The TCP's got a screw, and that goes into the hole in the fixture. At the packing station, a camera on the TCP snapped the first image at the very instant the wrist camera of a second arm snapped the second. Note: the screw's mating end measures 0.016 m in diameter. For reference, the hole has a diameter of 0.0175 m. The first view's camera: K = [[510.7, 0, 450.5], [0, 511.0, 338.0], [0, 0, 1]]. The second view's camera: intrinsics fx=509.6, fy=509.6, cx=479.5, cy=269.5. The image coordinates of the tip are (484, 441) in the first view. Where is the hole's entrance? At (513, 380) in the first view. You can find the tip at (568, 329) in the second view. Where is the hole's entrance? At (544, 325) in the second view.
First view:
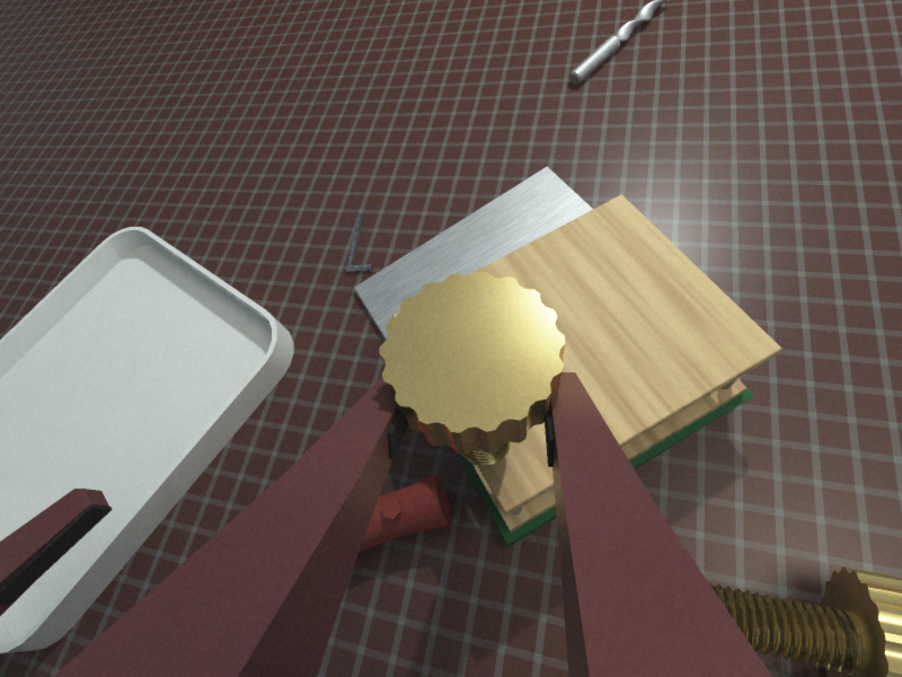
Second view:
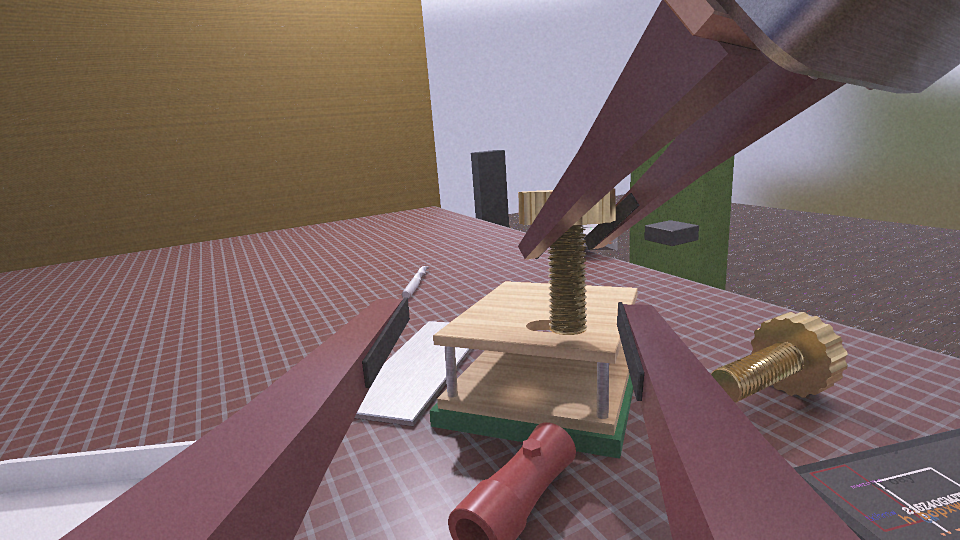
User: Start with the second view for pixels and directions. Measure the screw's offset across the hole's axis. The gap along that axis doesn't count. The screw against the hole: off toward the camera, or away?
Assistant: toward the camera

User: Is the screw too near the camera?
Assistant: Yes

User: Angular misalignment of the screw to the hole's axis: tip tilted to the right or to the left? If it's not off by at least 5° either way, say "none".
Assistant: none

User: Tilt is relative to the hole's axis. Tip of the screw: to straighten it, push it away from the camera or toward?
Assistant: Away

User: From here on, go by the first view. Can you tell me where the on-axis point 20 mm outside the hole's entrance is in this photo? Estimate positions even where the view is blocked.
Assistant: (510, 352)

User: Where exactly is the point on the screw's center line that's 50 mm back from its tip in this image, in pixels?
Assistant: (473, 363)

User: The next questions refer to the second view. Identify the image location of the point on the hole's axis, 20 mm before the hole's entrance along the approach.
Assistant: (544, 284)

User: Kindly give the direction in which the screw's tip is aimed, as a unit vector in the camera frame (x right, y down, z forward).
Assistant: [0.04, 0.99, 0.17]

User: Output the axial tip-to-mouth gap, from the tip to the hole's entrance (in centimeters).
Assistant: 0.58 cm

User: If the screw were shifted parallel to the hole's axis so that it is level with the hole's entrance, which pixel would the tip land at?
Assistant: (568, 342)

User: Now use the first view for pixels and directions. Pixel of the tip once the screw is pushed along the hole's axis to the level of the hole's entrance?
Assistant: (486, 447)
